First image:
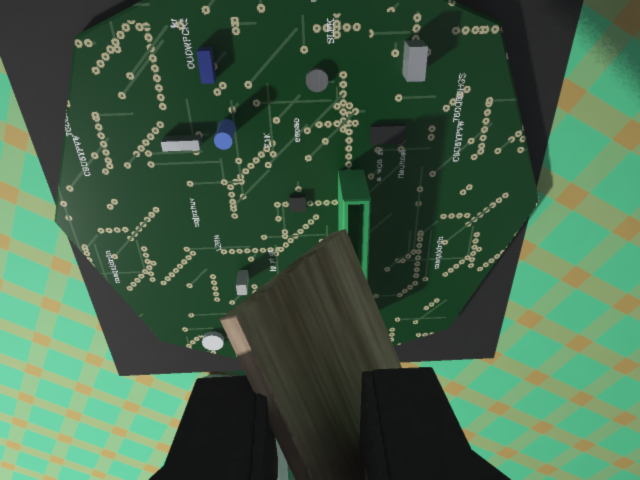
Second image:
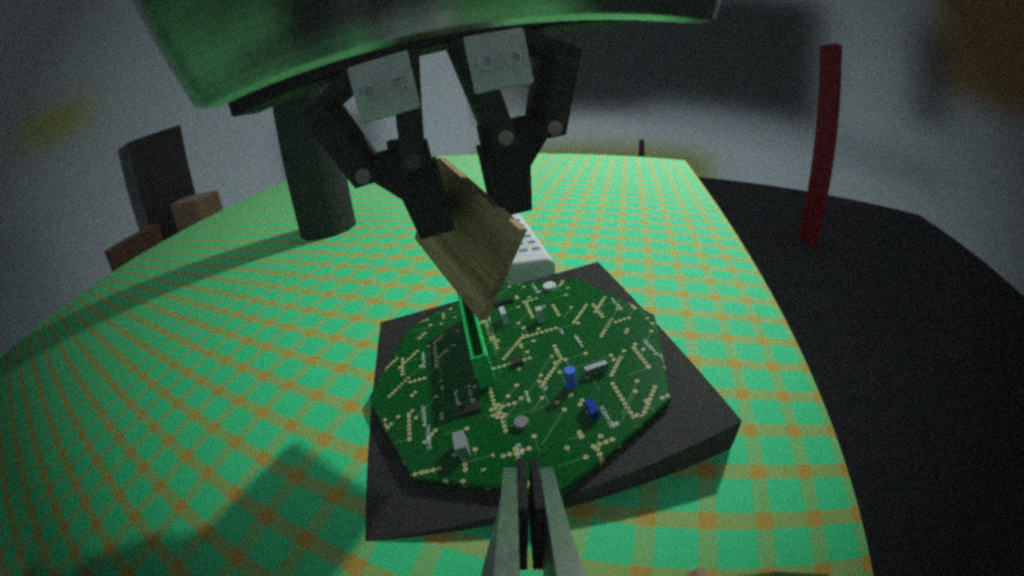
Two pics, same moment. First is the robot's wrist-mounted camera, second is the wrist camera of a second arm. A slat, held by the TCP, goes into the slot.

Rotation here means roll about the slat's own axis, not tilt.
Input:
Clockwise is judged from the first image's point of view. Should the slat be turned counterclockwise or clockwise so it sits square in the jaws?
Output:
Clockwise
